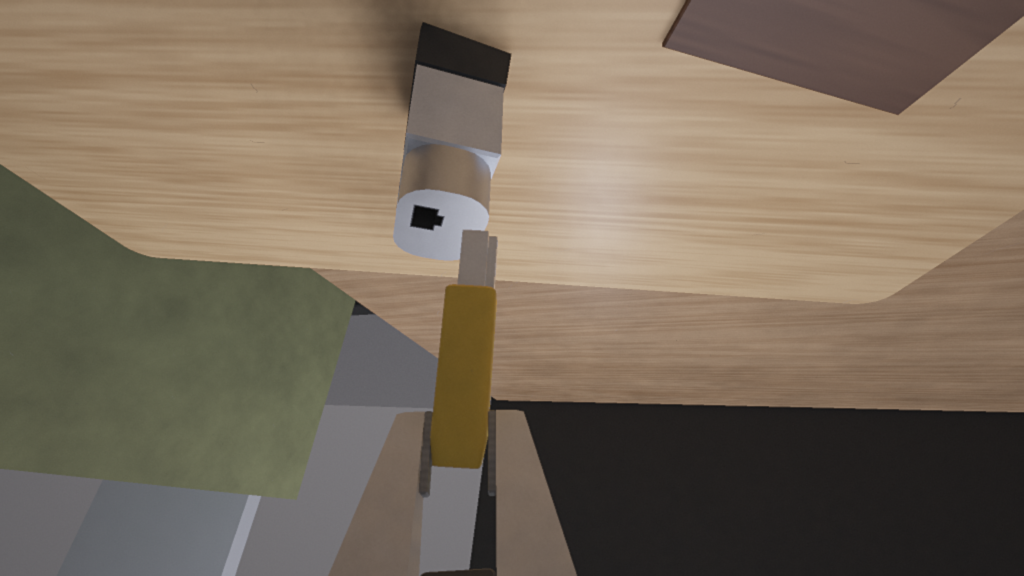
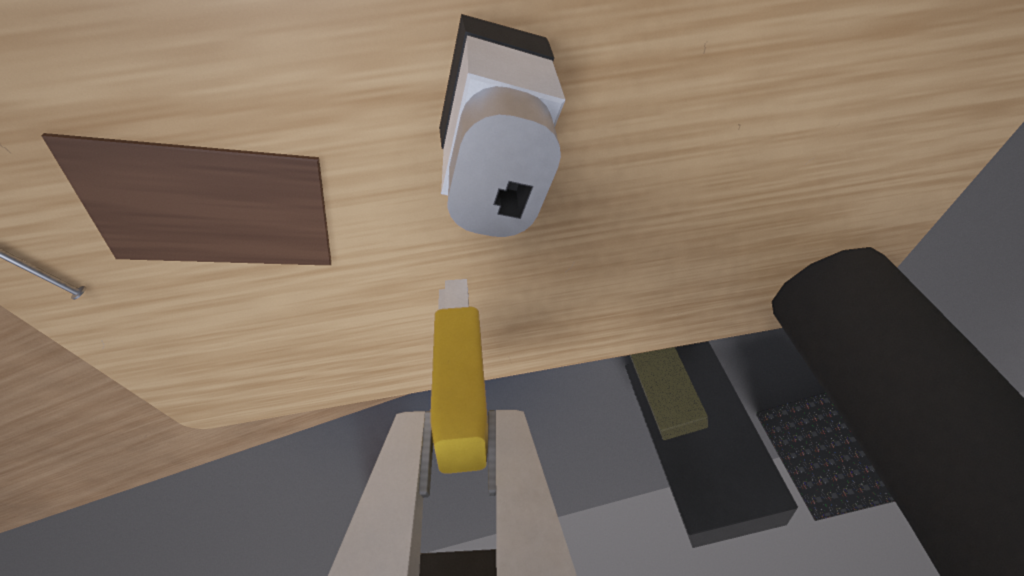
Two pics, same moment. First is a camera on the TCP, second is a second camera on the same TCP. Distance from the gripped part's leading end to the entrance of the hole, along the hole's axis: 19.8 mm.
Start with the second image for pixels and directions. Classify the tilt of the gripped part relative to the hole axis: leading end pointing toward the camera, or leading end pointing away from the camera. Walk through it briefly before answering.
Leading end at (457, 294)
50 mm back along its center line: (460, 431)
If it were straight, that would be at (455, 450)
The difference has a component of 15.2 px toward the camera
At about 1.87 px/mm, that's 15.2 / 1.87 = 8.1 mm
Its tail end leans asin(8.1 / 50) = 9° that way, so its leading end points away from the camera
Final answer: away

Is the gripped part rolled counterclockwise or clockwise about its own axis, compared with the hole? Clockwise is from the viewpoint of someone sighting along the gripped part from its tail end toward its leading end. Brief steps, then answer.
Across its leading end, its midline runs from (443, 295) to (471, 293)
Matched to the hole, that would run from (443, 291) to (471, 296)
So it's rolled about 16° counterclockwise
Final answer: counterclockwise

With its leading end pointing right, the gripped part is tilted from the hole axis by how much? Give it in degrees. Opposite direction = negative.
-2

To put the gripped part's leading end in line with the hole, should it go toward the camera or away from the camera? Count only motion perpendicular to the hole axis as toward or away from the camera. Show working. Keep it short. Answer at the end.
The second image: leading end at (457, 294), hole at (514, 200)
The first image: leading end at (477, 238), hole at (424, 218)
Let g be the gap along the axis, d the offset away from the second image's camera, and s the offset to the right in the second image
s ≈ -19.3 mm
In the second image it looks 26.0 mm out along the axis: 0.6 g + 0.8 d + 0.09 s = 26.0
In the first image it looks 3.2 mm out along the axis: 0.83 g - 0.54 d + 0.13 s = 3.2
Solving: g = 19.8 mm, d = 19.8 mm
Final answer: toward
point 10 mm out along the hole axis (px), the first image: (420, 244)
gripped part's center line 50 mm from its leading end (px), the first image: (460, 437)
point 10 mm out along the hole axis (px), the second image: (517, 220)
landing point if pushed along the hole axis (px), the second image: (458, 251)
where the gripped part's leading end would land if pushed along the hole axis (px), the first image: (480, 178)

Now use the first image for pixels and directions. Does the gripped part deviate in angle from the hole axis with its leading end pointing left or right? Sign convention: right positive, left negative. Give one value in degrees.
0

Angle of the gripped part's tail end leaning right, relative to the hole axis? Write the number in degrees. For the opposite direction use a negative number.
0
